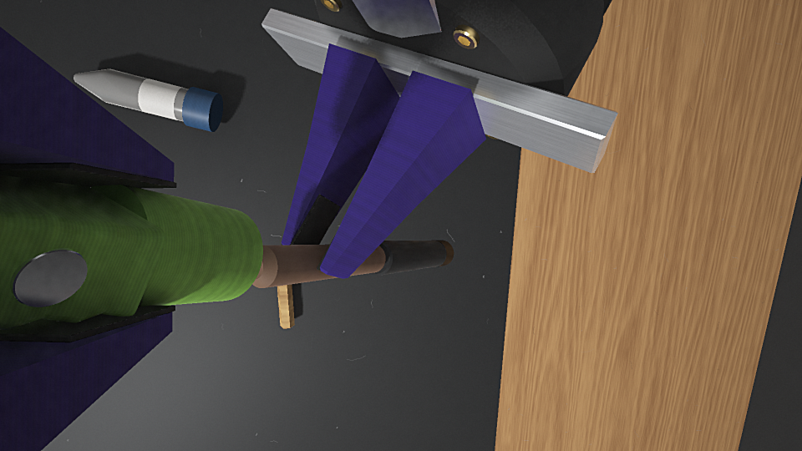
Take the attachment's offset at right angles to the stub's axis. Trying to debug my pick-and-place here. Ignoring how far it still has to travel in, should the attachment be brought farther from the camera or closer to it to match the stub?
Farther
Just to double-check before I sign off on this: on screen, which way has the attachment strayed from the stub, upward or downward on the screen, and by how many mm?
Upward, 3 mm
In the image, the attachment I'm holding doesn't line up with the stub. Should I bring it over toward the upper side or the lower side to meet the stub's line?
lower
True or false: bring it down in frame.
True
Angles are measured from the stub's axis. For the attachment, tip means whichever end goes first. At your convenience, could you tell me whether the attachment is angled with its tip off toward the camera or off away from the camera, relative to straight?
Away
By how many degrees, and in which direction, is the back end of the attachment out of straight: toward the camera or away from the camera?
7.9°, toward the camera
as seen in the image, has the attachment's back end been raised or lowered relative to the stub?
it's been raised.
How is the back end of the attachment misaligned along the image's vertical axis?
Tilted up
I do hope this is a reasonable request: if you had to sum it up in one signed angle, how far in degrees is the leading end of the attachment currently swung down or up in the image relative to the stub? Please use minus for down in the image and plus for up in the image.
-4.2°
